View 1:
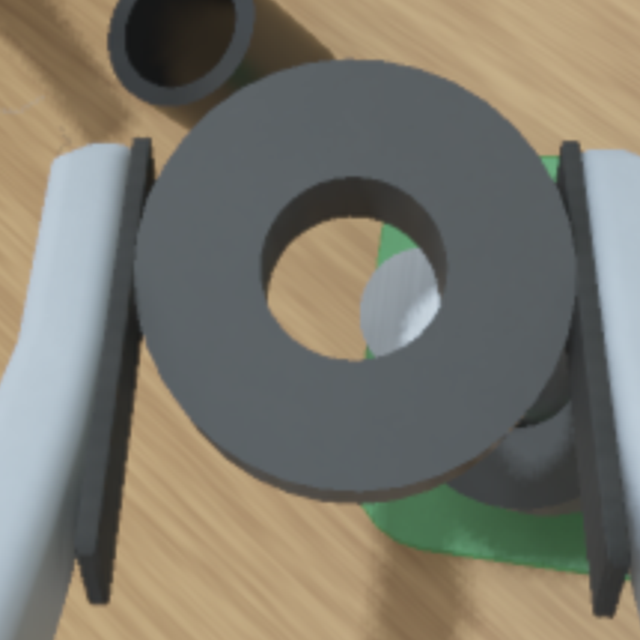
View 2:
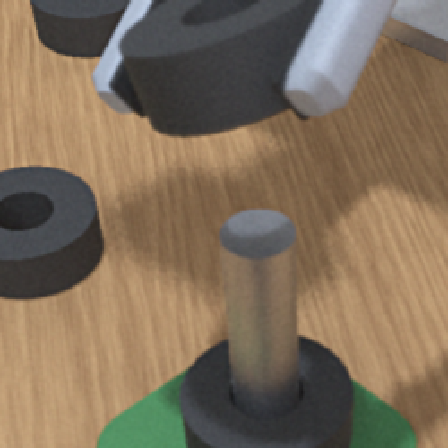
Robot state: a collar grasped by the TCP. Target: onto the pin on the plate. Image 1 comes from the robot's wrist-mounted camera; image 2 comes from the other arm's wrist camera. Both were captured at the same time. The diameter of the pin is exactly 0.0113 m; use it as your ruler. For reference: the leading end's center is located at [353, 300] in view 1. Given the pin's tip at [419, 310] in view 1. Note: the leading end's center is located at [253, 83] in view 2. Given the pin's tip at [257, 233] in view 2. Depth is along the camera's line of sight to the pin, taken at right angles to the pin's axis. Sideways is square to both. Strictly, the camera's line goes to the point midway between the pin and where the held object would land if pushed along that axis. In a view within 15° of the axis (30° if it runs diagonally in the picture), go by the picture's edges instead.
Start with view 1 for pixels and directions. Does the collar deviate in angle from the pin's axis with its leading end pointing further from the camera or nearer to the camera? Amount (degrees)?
18° further
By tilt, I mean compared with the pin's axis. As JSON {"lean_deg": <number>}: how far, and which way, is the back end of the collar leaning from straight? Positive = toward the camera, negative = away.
{"lean_deg": 18}
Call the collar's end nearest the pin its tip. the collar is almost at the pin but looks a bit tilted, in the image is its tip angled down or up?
its tip is angled down.
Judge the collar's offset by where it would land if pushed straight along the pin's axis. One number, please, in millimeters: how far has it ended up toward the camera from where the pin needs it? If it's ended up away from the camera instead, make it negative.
+3.6 mm
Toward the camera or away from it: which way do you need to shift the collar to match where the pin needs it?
Away
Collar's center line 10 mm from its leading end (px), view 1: [353, 269]
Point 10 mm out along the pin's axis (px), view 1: [380, 288]
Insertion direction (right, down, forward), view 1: [0.40, 0.24, 0.89]
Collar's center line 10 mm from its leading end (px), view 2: [227, 8]
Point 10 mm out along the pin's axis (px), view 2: [254, 176]
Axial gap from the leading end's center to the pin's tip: 21.9 mm
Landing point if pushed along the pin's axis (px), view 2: [260, 216]
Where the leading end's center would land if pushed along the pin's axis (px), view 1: [443, 347]
